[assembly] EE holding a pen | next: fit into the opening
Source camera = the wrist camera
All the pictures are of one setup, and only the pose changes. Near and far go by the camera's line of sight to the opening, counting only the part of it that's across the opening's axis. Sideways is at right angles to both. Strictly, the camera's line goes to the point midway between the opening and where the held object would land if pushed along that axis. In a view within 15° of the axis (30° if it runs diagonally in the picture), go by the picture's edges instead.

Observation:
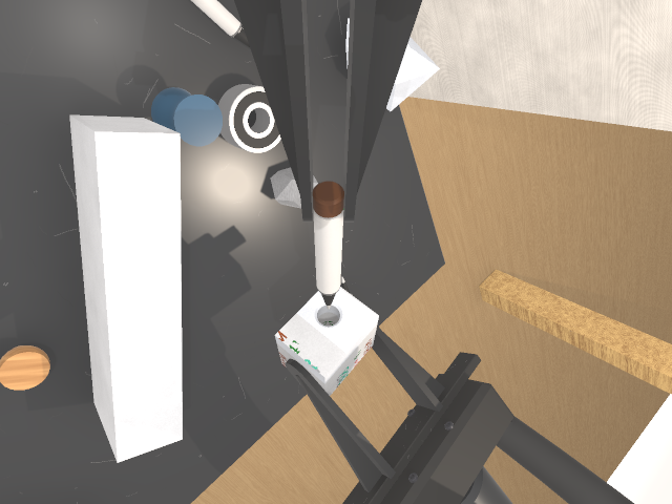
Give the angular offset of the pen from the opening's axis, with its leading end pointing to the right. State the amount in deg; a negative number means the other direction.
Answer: 0

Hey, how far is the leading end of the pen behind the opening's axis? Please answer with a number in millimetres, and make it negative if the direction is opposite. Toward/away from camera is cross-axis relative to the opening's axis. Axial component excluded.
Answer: 0.0
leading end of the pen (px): (328, 308)

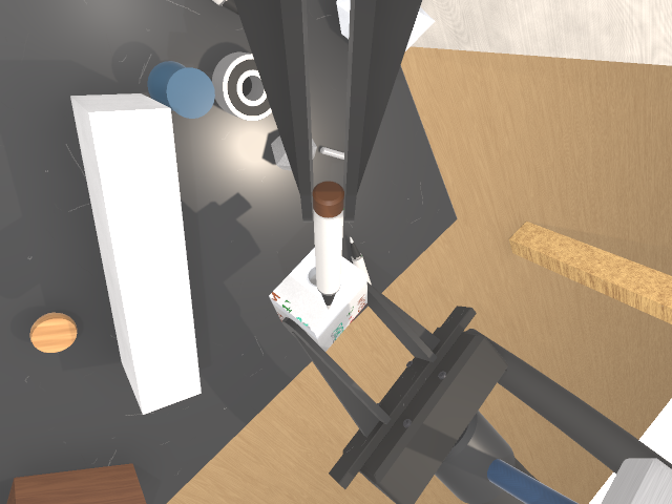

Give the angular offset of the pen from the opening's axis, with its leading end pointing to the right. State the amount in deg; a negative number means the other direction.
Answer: -6

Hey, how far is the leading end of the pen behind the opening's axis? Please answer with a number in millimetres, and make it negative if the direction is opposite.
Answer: -23.0
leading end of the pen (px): (328, 308)

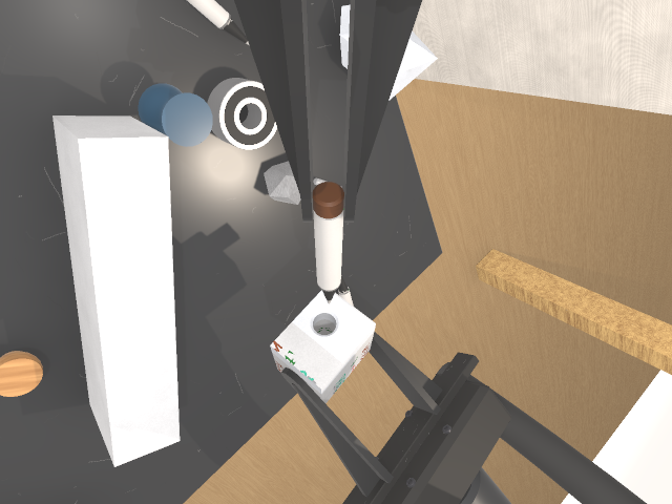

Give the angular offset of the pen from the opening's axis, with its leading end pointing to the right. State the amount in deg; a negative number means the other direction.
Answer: 0

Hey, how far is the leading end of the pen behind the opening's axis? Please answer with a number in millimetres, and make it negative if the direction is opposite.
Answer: 8.5
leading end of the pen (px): (329, 302)

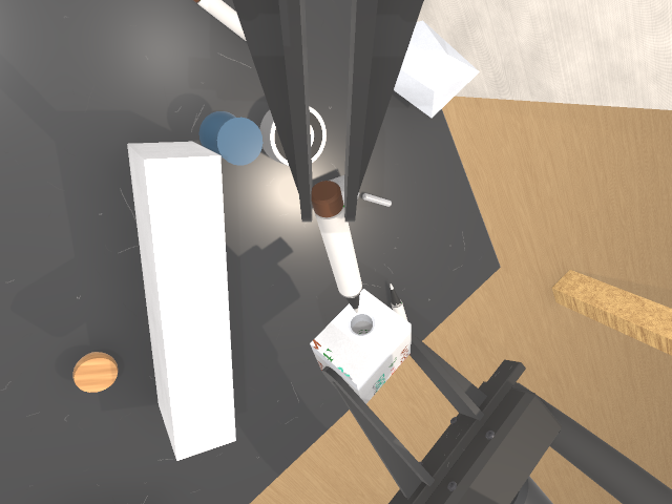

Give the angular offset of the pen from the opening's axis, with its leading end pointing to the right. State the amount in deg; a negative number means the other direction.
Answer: 2

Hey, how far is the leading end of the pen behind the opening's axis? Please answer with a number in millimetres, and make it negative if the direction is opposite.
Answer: -1.6
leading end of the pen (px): (356, 311)

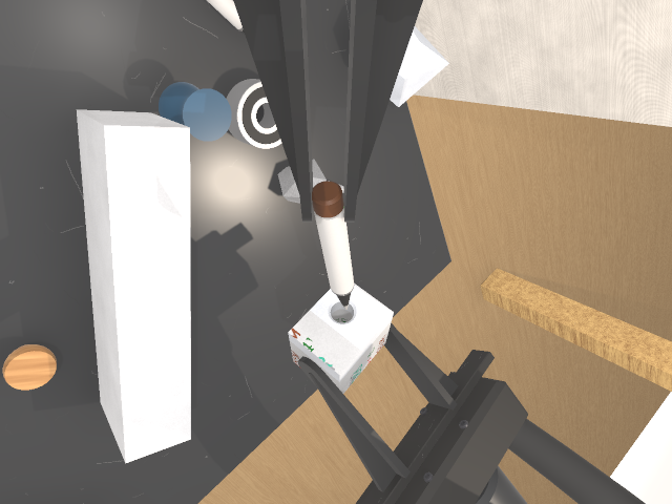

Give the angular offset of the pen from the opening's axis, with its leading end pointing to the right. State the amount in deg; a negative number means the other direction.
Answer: 6

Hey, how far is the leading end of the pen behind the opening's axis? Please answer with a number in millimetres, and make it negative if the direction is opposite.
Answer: 0.1
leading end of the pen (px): (346, 308)

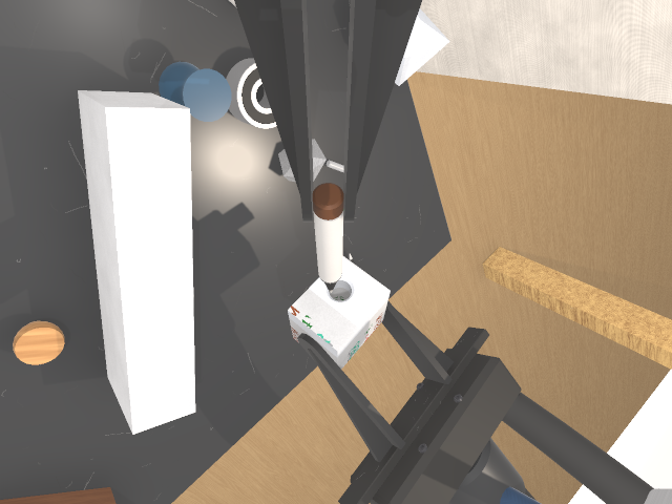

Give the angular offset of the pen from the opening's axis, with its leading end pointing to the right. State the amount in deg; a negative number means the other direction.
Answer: 0

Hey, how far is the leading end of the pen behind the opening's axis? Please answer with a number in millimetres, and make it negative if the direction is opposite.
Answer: -2.7
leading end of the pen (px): (330, 291)

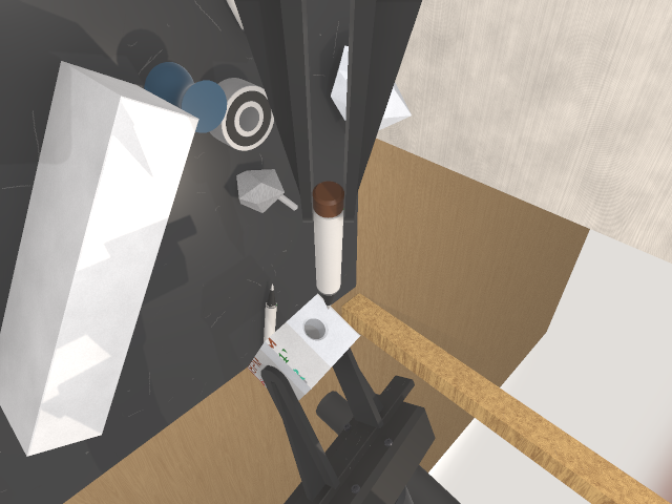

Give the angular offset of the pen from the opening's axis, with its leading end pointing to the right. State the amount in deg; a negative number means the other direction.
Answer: 16

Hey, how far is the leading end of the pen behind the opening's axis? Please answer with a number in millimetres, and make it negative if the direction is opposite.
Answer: 1.0
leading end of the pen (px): (328, 308)

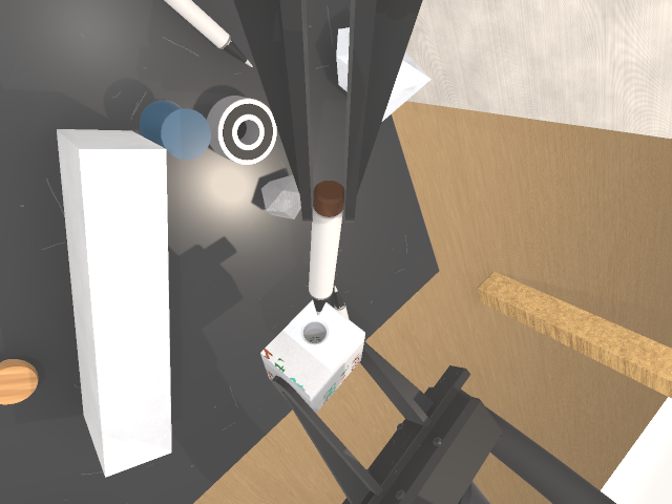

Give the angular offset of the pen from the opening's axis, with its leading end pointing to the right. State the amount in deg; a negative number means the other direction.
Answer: -4

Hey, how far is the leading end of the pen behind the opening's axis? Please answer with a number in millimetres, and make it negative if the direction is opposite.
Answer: 3.7
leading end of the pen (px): (318, 314)
